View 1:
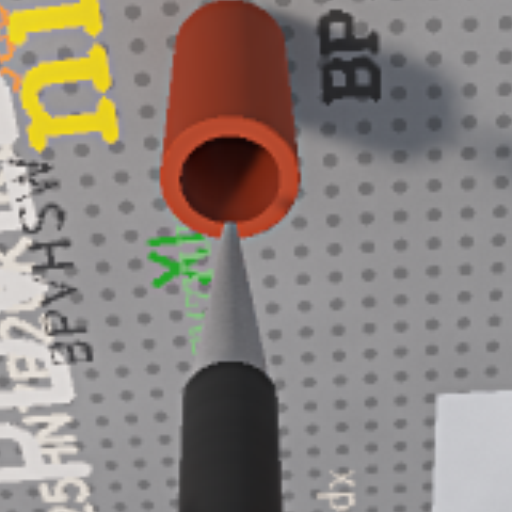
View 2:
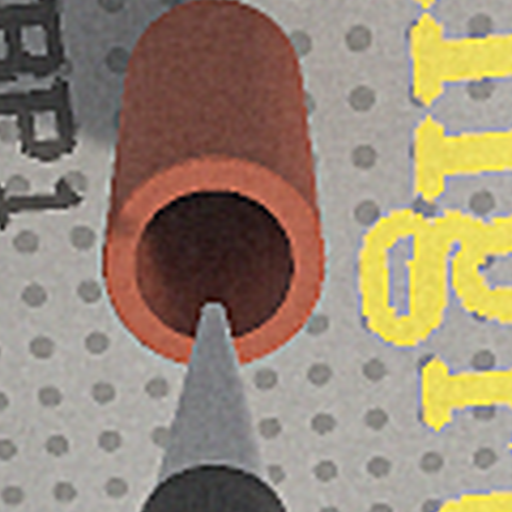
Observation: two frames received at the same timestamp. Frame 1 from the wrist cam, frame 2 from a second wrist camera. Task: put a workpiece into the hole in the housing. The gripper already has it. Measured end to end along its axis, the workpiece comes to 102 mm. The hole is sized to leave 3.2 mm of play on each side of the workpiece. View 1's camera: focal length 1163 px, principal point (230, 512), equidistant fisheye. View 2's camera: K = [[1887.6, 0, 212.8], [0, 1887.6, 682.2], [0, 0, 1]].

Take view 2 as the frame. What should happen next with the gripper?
It's lined up and straight, so slide it straight in.
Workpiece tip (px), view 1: (230, 227)
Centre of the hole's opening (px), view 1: (230, 180)
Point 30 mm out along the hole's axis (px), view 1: (230, 269)
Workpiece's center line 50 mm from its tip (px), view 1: (230, 418)
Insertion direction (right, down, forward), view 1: [0.00, -0.69, 0.72]
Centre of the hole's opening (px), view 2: (213, 267)
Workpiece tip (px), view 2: (213, 312)
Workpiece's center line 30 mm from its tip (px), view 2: (213, 445)
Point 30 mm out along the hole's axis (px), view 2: (213, 385)
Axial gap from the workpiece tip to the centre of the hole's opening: 14.9 mm
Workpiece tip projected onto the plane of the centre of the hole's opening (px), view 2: (213, 257)
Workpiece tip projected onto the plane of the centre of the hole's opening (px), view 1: (230, 185)

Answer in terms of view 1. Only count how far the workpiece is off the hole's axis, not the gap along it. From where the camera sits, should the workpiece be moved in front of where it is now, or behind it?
in front

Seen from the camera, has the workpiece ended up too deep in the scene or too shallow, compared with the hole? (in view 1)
Too deep
